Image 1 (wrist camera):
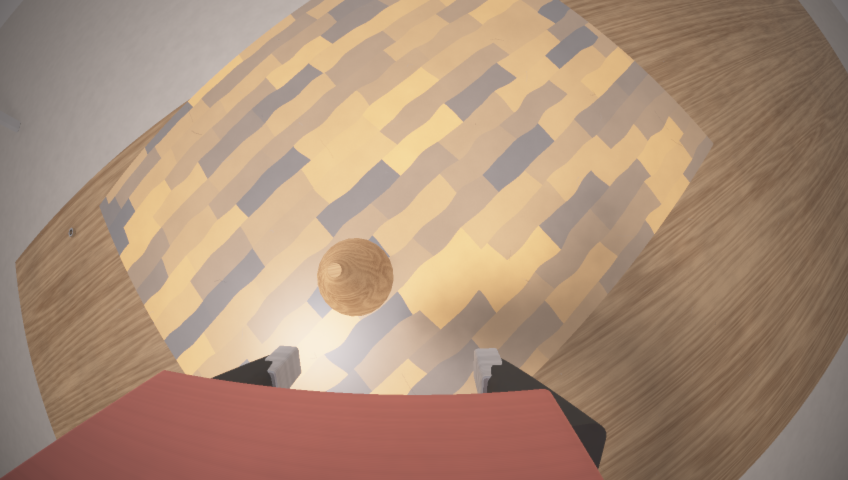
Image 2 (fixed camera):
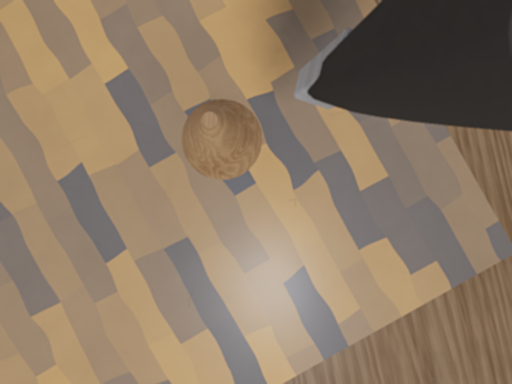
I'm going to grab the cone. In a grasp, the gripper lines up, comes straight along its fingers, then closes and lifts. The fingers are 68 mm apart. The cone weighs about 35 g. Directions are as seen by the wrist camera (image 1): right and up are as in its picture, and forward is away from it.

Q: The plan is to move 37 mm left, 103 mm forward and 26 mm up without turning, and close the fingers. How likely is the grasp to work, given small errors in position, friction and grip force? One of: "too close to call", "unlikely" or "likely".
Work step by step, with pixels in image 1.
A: Open fingertips: (296, 272) and (395, 272)
Their height above the table: 31 mm
Way in: clear.
The fingers overlap it by 25 mm from their tips.
Width at the pads: 30 mm
Once gripped, the pads press on it about 25° from head-on.
Weight: about 35 g
Center of mass: (349, 275)
The pads can hold that.
Answer: likely

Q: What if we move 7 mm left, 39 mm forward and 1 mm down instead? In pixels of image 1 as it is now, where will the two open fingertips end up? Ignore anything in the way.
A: (312, 337) and (448, 338)

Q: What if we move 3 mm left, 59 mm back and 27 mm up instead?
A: (207, 329) and (502, 337)

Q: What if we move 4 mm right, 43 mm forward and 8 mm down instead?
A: (334, 350) and (468, 350)

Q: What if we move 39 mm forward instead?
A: (325, 336) and (462, 336)
